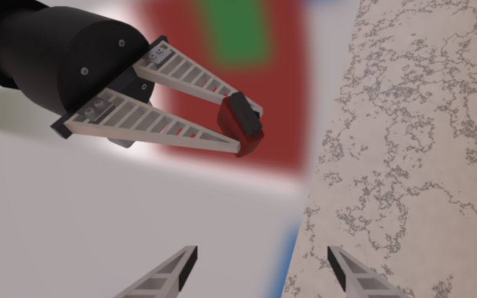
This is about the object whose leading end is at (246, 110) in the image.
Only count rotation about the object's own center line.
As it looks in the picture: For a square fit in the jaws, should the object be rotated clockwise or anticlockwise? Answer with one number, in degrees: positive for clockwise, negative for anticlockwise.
-31.2
